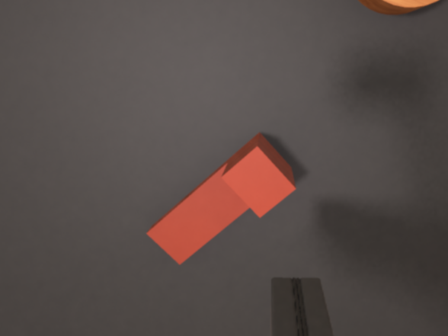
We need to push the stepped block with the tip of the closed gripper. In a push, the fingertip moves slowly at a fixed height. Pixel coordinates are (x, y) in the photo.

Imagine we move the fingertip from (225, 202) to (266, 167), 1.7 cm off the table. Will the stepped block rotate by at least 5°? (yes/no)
no
